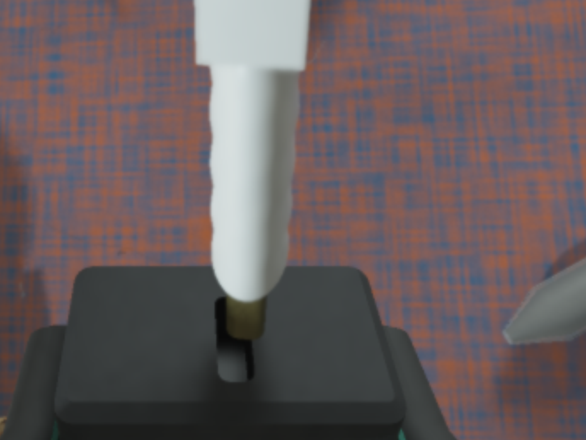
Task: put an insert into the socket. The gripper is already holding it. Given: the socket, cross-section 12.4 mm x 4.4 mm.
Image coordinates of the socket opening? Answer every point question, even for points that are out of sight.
(233, 336)
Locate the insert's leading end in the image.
(248, 296)
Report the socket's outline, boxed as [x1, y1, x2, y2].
[213, 296, 256, 381]
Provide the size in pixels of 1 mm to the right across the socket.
8.0
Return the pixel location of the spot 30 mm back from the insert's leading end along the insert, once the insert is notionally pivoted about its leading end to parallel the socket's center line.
(267, 77)
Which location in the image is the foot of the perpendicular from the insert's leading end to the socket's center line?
(237, 284)
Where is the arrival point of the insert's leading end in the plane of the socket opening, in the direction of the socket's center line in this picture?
(244, 348)
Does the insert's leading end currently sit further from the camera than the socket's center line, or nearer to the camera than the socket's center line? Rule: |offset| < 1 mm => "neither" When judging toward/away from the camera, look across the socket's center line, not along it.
Nearer
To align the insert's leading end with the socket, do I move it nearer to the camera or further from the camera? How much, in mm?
Further, 2 mm
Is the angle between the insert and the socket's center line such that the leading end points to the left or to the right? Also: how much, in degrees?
Right, 2 degrees
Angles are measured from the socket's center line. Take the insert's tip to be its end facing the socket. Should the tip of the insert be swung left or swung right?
It should be swung left.
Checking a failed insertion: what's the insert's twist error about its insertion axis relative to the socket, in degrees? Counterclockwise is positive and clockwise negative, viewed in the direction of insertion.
-10°
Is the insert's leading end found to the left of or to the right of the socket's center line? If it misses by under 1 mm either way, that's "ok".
Right
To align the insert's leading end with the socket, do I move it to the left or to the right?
Left
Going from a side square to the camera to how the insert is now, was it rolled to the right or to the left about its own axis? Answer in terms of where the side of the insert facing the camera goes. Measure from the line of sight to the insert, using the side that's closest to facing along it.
Left
